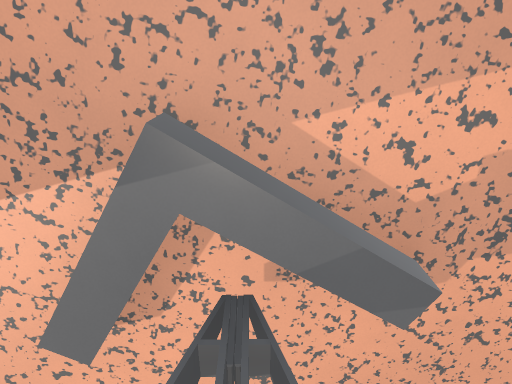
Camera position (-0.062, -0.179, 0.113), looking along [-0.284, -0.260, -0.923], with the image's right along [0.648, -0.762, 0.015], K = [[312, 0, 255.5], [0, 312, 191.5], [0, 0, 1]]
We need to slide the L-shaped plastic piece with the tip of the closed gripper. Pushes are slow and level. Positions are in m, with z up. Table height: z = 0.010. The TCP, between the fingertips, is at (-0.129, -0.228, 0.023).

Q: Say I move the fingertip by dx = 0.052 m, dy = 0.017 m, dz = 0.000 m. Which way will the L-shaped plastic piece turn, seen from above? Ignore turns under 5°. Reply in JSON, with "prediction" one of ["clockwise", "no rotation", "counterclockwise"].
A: {"prediction": "counterclockwise"}

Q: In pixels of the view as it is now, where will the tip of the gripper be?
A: (301, 175)

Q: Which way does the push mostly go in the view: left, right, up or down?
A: up

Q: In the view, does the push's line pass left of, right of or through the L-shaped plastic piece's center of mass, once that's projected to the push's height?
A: Right of it

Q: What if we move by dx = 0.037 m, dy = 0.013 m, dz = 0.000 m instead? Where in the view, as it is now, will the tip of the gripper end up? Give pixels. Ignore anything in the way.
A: (279, 214)

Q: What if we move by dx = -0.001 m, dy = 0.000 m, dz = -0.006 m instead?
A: (236, 294)
